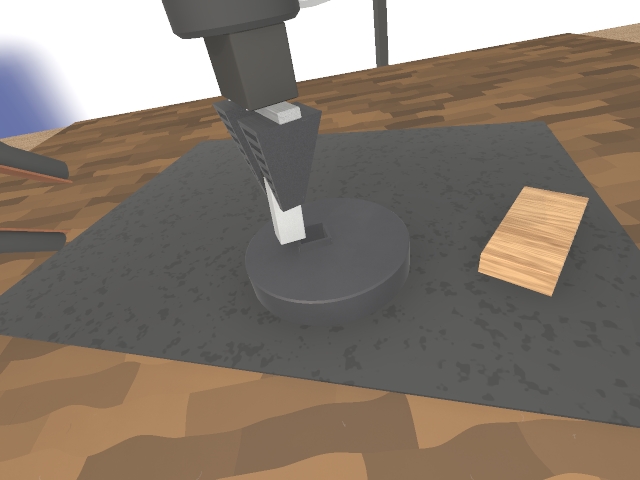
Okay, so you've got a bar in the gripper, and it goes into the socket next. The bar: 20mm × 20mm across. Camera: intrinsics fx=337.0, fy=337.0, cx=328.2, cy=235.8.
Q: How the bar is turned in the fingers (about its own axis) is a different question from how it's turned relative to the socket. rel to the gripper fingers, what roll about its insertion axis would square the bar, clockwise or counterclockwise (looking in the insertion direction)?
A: counterclockwise
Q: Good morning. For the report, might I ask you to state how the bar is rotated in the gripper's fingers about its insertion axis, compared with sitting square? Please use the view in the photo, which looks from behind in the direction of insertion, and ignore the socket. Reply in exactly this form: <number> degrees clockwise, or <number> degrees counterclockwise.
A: 8 degrees clockwise
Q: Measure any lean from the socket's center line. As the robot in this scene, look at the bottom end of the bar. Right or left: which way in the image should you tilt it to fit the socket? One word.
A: right
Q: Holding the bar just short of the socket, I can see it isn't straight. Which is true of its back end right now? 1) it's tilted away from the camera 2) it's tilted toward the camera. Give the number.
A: 1
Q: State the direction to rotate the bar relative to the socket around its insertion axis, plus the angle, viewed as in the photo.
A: clockwise, 8°
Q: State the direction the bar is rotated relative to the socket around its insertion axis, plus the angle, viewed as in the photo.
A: counterclockwise, 8°
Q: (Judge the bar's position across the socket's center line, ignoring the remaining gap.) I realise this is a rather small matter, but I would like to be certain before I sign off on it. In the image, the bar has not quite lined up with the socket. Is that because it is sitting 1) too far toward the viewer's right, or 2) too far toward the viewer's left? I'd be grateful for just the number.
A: 2
